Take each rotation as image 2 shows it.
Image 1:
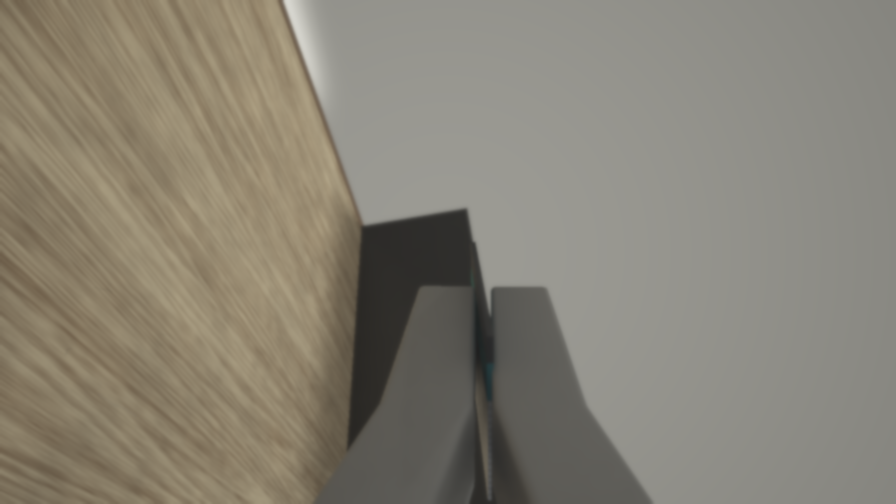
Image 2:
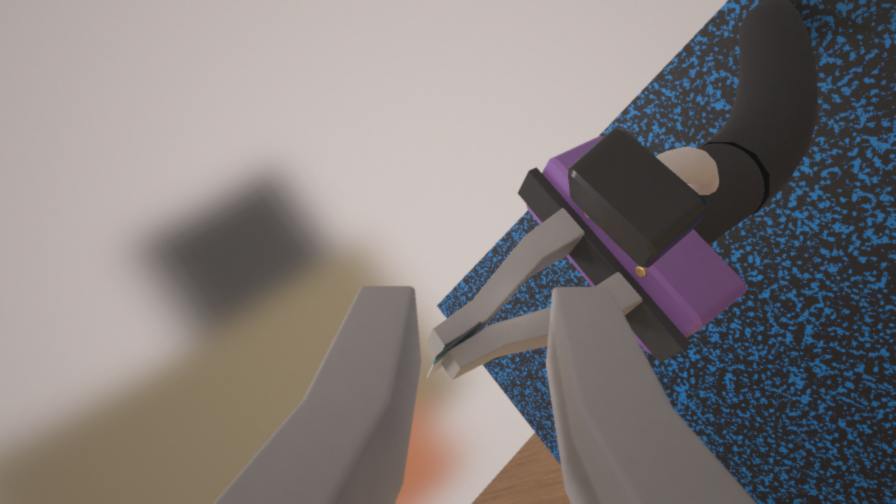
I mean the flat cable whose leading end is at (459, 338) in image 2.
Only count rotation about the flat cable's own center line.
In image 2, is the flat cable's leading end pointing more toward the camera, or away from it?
Toward

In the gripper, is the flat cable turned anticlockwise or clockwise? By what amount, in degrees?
Anticlockwise, 6.0°
